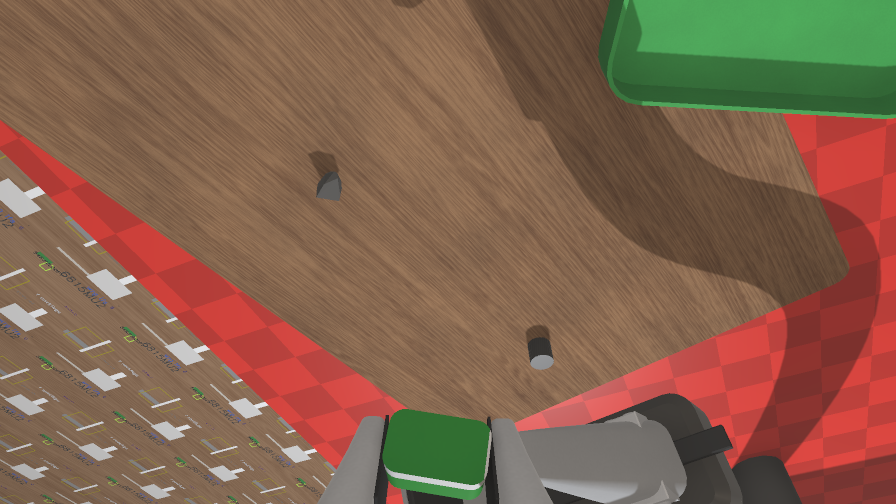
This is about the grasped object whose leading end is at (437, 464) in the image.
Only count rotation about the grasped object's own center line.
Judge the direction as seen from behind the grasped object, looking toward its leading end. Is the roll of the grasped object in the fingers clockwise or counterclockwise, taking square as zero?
Clockwise
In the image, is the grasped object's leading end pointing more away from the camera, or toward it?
Away
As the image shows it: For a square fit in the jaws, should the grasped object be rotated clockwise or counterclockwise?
Counterclockwise
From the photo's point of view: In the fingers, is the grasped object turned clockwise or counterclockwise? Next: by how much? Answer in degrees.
8° clockwise
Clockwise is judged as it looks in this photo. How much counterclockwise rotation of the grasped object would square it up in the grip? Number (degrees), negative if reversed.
8
